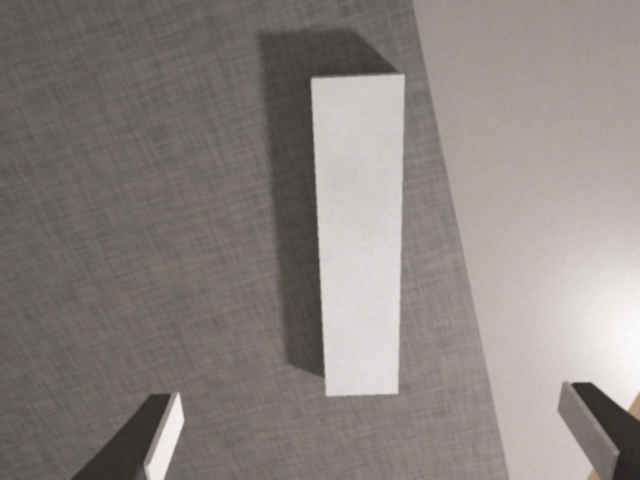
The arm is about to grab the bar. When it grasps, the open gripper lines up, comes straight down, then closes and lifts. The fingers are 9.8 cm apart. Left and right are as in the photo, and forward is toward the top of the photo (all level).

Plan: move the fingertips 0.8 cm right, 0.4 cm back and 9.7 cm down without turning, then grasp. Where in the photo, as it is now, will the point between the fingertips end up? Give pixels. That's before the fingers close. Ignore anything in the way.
(366, 259)

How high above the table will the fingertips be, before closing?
1.6 cm

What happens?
The fingers miss it, and close on air.

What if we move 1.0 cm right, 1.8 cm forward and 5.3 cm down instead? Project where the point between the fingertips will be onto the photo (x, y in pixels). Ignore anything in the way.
(386, 254)

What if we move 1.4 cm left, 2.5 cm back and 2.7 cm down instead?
(317, 405)
